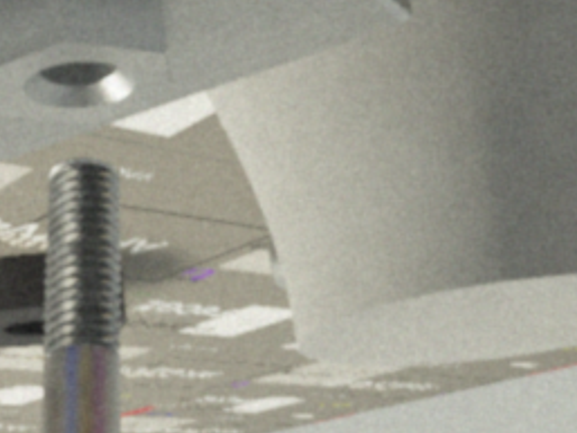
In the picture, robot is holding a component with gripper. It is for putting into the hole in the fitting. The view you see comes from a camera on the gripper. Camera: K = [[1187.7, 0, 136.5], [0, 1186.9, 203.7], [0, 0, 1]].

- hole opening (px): (79, 85)
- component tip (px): (84, 175)
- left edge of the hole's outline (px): (40, 88)
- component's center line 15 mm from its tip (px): (82, 298)
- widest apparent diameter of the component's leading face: 70 px
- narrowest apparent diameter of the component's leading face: 37 px
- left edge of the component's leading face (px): (49, 175)
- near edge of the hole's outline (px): (78, 69)
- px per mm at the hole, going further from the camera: 3.8
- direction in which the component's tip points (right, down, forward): [-0.01, -0.86, 0.50]
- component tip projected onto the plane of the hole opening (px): (79, 109)

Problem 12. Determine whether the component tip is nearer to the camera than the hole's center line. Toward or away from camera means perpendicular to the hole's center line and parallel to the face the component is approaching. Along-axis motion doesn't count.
no

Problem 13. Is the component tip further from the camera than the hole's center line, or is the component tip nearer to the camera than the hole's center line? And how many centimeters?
further, 0.65 cm

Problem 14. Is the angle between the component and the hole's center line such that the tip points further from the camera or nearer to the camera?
further

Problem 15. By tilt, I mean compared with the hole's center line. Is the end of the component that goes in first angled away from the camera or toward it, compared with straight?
away
